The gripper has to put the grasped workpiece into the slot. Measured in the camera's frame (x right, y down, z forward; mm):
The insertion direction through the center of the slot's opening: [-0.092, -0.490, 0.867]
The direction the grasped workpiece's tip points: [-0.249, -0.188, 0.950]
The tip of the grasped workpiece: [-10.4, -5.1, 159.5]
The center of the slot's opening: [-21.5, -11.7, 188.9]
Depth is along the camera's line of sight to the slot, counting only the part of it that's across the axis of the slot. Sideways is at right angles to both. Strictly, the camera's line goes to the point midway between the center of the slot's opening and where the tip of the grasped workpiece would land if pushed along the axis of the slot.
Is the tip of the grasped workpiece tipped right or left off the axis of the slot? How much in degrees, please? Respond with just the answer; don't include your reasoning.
9° left
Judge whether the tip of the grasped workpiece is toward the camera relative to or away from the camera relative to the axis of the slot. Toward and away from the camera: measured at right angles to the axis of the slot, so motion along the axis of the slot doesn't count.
toward
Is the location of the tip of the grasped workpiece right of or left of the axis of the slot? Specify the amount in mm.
8 mm right
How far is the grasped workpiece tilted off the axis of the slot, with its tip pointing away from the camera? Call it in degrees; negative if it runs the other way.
18
